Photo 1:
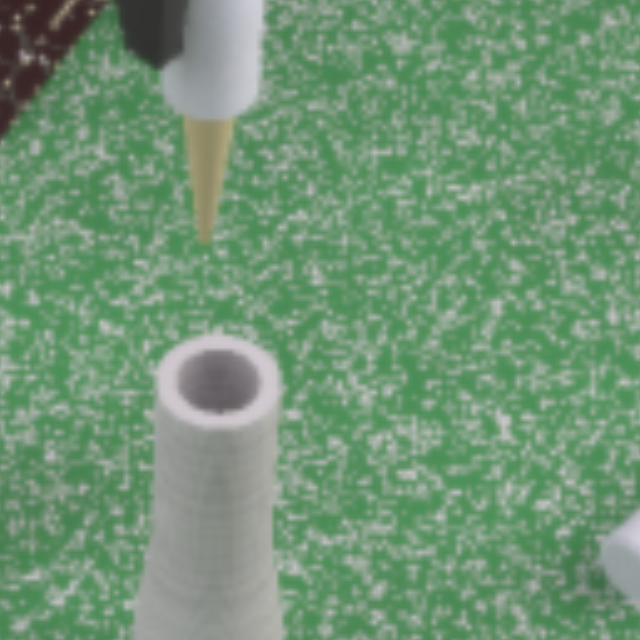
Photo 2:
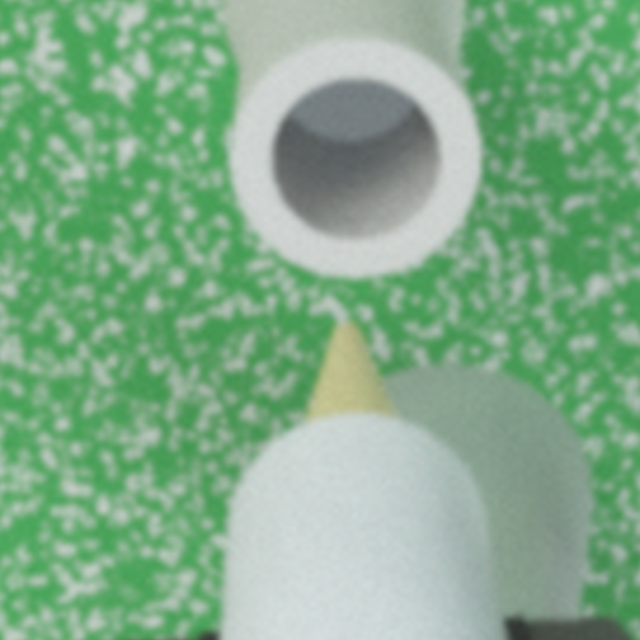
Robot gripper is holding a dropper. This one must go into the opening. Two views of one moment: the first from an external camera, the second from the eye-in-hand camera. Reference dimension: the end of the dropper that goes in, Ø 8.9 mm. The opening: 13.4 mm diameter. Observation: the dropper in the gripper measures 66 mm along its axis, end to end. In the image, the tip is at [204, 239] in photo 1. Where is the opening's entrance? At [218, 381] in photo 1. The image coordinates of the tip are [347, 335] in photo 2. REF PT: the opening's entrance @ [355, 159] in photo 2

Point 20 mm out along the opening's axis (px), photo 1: [222, 290]
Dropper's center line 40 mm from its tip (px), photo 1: [211, 41]
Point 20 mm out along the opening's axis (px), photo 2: [361, 236]
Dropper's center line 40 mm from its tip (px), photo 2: [360, 605]
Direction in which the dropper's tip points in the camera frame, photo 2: [-0.04, -0.49, 0.87]
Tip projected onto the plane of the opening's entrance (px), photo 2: [341, 219]
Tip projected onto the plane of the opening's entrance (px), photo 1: [199, 361]
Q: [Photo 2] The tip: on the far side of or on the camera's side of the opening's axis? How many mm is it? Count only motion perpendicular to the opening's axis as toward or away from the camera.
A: Far side, 5 mm
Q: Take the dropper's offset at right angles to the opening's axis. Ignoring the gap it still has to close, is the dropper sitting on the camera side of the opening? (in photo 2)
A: No
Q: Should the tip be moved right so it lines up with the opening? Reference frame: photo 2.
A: Yes
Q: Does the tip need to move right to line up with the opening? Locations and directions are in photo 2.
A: Yes
